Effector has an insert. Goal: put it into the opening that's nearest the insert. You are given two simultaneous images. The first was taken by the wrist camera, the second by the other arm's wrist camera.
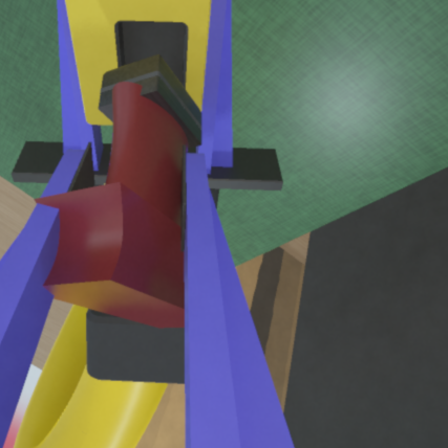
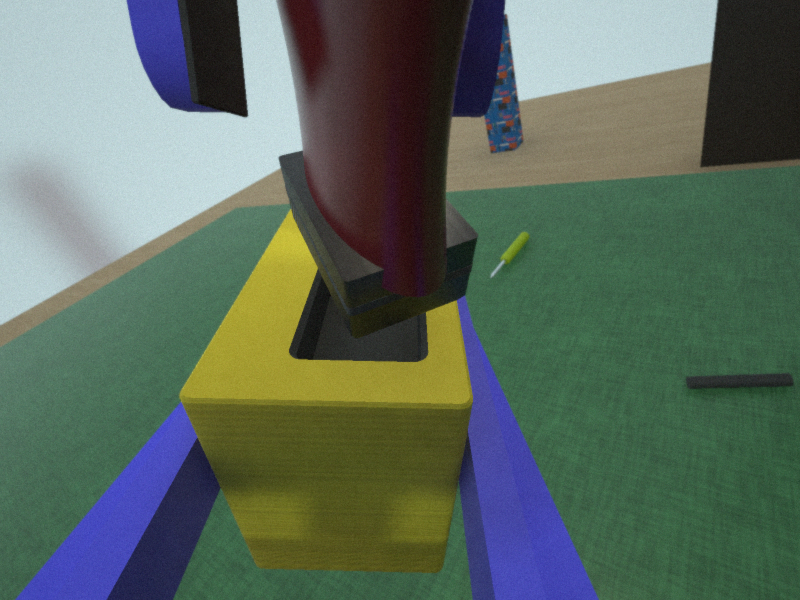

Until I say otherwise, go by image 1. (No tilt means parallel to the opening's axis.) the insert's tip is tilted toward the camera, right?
yes

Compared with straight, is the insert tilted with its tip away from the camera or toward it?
It's tilted with its tip toward the camera.

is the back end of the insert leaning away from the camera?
yes

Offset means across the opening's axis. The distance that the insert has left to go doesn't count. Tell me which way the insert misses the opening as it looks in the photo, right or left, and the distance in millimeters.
Right, 1.7 millimeters

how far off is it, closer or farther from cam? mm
farther, 1.5 mm

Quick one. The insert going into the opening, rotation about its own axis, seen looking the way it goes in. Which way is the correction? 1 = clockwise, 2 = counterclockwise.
1

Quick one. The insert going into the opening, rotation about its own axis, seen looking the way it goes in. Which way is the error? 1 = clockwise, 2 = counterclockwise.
2

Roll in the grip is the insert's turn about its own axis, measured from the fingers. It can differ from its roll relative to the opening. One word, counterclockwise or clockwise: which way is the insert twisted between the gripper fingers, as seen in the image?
counterclockwise

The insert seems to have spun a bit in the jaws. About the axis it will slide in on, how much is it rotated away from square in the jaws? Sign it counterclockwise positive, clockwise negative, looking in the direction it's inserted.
27.0°

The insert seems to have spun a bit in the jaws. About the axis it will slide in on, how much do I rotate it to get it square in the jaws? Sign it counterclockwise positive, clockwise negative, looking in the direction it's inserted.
-27.0°
